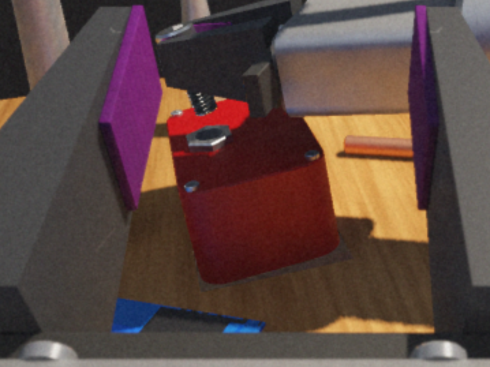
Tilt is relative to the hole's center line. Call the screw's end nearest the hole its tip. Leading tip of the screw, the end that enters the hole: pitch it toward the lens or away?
Away

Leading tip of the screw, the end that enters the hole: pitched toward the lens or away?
Toward the lens

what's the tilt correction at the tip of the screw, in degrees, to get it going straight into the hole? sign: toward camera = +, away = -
-5°

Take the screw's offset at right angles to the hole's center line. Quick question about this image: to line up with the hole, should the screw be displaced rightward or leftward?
It should be displaced leftward.

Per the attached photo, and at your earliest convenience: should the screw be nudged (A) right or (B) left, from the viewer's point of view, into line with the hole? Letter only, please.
B

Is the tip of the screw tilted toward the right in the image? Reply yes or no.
yes

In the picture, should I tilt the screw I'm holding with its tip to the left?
Yes

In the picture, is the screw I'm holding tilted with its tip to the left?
No
